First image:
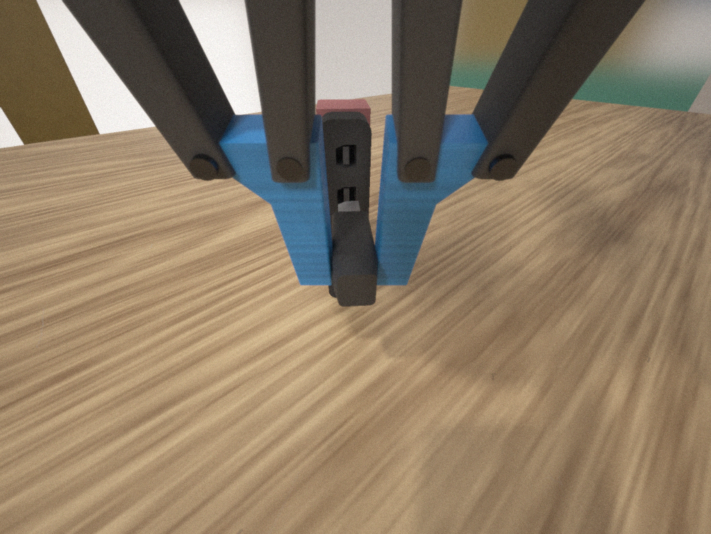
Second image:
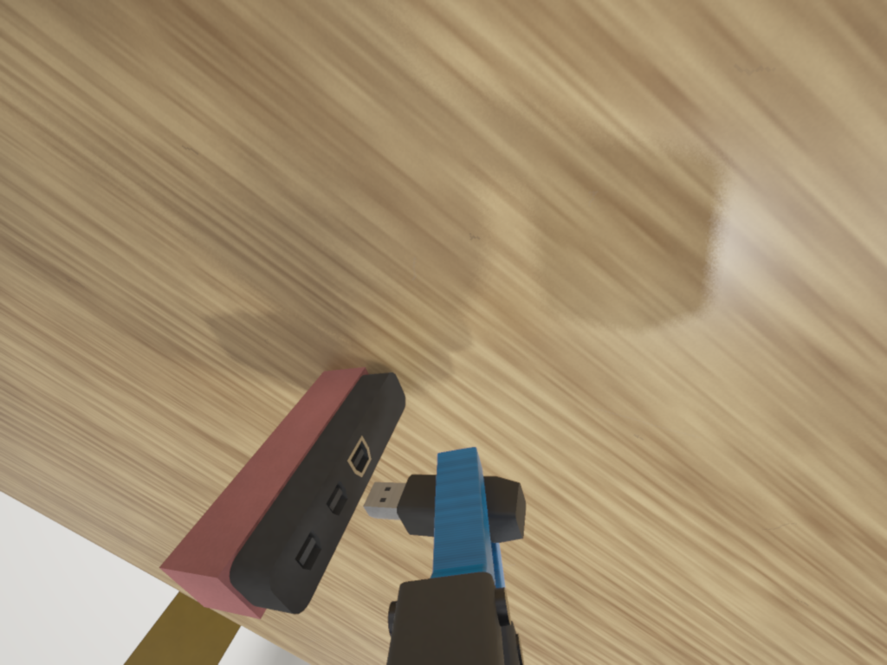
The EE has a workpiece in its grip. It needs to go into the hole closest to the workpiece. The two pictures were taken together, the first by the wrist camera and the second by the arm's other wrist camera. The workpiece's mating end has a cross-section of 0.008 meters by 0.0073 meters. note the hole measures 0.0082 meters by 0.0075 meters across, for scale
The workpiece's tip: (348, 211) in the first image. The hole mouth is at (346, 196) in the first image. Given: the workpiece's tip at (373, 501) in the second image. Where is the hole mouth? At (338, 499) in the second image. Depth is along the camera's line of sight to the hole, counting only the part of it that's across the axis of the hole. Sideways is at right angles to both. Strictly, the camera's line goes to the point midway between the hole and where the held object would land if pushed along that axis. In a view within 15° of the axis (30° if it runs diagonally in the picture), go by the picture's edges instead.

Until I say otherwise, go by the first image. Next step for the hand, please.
It's lined up and straight, so push it straight in.
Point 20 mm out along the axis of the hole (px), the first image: (349, 221)
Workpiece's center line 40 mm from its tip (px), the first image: (356, 282)
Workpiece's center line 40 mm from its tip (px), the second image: (507, 509)
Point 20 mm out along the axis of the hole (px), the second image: (395, 502)
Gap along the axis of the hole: 12 mm
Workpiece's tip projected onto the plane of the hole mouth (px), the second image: (338, 499)
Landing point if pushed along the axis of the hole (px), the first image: (346, 196)
